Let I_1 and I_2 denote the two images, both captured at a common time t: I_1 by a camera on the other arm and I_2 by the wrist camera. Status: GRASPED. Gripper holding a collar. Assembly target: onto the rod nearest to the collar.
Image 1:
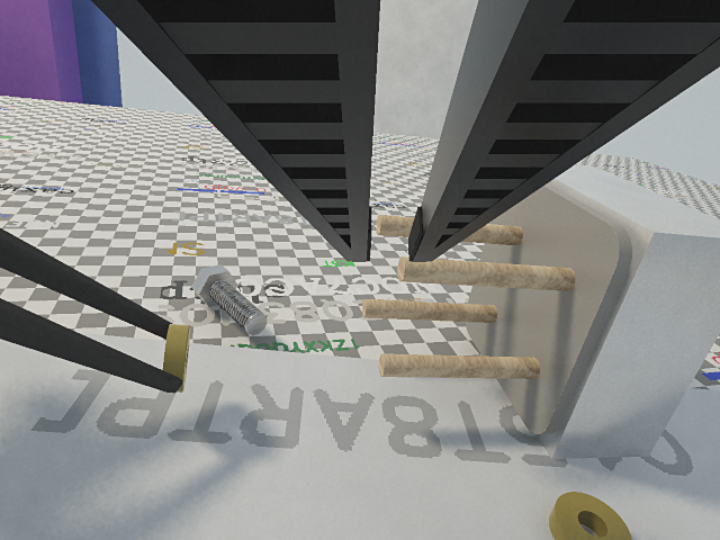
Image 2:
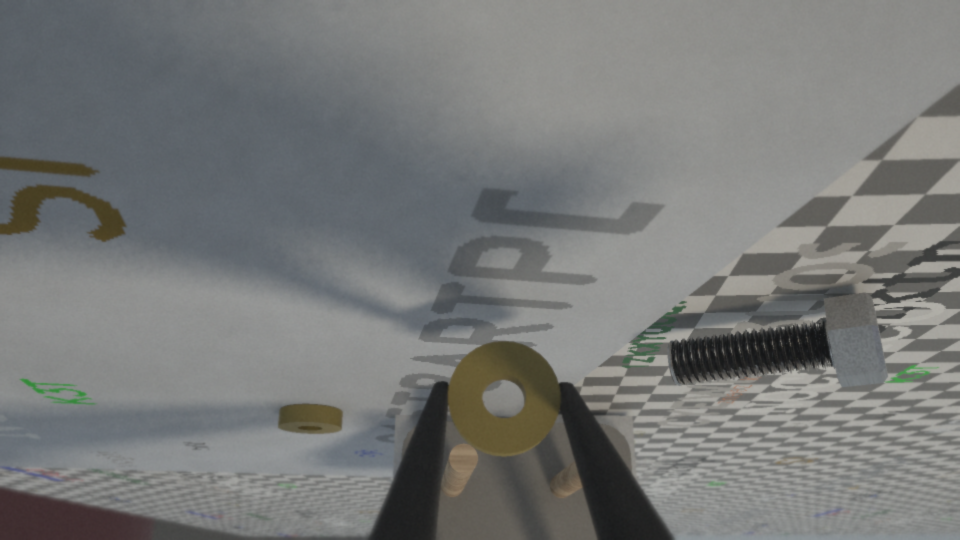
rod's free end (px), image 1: (381, 365)
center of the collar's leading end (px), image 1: (187, 358)
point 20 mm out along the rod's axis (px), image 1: (318, 364)
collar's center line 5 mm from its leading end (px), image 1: (168, 357)
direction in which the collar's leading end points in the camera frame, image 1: [0.95, 0.09, 0.30]
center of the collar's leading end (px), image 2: (503, 400)
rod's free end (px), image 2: (463, 458)
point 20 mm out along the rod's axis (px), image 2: (469, 444)
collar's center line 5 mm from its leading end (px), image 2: (504, 396)
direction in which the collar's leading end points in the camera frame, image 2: [-0.01, 0.31, 0.95]
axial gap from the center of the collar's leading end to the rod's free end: 59 mm
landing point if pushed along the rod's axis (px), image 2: (476, 453)
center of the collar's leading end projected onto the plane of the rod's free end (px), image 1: (378, 361)

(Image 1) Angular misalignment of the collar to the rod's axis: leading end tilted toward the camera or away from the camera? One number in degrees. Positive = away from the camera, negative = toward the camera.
6

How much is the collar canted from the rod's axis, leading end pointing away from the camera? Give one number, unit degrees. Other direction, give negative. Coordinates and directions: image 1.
6

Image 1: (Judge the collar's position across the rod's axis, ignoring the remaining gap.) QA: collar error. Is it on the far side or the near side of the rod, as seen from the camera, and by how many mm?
Far side, 3 mm

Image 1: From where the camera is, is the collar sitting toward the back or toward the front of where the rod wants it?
back

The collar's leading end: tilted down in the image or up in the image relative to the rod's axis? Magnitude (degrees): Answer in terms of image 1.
down, 1°
